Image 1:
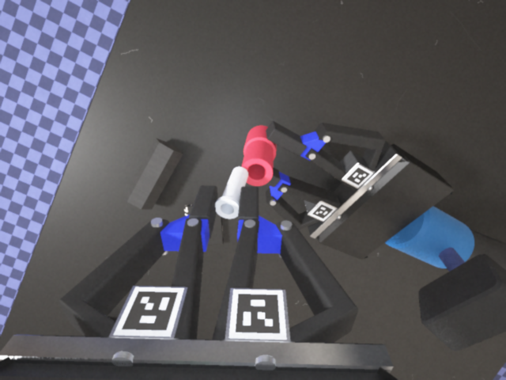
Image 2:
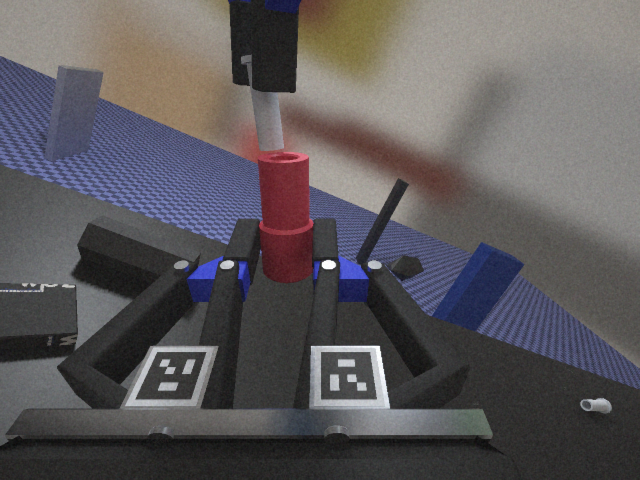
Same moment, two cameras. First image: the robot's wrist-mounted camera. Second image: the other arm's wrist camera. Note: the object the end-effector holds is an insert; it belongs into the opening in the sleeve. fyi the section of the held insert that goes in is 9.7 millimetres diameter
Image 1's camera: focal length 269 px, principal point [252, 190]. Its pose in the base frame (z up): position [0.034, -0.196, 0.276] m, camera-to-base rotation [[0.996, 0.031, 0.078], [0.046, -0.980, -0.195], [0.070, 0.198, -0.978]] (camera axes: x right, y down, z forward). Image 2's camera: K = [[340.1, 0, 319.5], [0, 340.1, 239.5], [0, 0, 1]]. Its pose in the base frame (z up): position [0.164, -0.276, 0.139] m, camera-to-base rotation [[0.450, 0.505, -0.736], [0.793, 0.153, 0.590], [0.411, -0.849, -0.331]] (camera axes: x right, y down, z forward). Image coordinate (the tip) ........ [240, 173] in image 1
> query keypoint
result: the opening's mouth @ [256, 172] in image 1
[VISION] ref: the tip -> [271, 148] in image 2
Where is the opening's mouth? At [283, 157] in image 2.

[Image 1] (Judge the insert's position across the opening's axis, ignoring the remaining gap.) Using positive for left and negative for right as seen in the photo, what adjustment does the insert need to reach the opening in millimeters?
-9 mm
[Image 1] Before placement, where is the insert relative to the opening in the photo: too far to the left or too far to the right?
It's too far to the left.
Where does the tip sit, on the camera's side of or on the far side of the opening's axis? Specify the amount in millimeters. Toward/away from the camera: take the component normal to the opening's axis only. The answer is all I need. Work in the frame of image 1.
far side, 2 mm
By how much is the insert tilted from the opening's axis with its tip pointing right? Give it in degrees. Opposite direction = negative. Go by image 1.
4
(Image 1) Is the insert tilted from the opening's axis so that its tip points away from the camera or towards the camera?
towards
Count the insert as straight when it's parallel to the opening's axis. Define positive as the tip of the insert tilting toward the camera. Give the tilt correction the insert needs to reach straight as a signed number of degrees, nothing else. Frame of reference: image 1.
-4
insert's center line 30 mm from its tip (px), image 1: [228, 206]
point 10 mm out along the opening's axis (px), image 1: [255, 181]
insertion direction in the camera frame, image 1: [0.09, -0.56, 0.82]
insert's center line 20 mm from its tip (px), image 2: [264, 93]
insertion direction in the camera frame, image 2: [0.00, 0.90, 0.43]
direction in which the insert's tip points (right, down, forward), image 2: [0.08, 0.92, 0.39]
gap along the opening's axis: 2 mm
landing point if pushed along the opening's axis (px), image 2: [272, 152]
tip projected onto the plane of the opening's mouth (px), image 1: [240, 172]
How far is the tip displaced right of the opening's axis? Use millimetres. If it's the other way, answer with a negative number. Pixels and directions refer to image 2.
-4
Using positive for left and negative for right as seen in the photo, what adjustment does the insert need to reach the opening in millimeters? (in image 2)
-4 mm
